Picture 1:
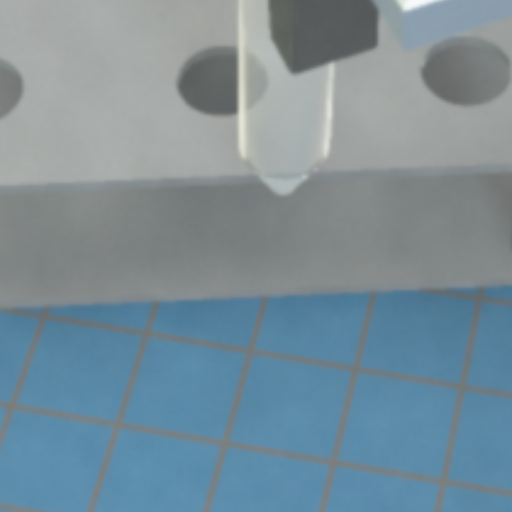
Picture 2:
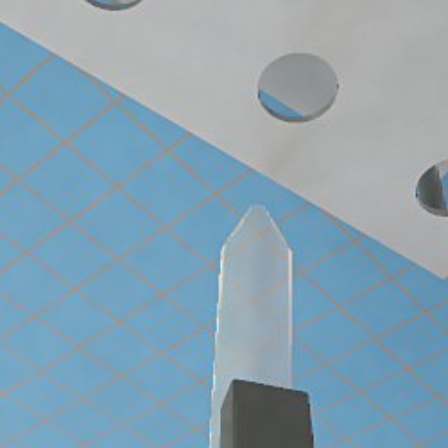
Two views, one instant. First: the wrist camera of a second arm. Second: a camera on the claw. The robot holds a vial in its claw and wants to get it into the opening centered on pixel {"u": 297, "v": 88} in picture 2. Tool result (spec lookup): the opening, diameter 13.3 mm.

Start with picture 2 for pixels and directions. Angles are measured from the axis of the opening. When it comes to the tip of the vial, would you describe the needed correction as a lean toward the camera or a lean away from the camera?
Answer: Away

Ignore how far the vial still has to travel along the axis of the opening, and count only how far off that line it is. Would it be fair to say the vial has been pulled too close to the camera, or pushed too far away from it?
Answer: pushed

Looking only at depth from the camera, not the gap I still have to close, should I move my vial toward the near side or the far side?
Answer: Toward the near side.

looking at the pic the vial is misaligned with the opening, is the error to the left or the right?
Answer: to the left

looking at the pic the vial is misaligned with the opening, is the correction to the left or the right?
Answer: to the right

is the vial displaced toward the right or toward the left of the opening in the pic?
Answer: toward the left
